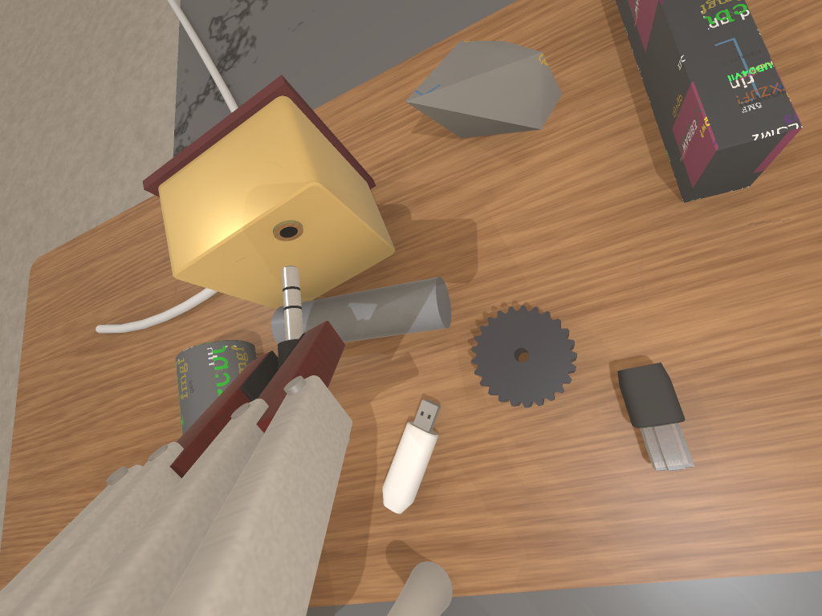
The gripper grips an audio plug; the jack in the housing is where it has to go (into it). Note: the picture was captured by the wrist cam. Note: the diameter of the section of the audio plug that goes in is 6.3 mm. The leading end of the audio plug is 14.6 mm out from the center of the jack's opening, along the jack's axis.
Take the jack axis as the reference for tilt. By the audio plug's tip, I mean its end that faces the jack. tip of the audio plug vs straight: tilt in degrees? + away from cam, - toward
-6°
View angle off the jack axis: 54 degrees
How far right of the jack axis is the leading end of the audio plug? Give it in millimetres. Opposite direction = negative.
-3
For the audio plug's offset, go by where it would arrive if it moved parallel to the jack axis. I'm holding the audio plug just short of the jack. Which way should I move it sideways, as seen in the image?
Right.
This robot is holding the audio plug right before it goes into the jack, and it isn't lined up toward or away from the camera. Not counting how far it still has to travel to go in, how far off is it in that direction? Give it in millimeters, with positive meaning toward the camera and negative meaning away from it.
-2 mm
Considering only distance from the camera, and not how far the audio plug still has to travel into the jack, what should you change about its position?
Move it closer to the camera
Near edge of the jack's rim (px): x=287, y=226
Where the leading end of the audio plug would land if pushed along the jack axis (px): x=280, y=237
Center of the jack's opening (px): x=288, y=232
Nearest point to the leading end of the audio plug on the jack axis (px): x=298, y=262
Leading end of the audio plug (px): x=290, y=267
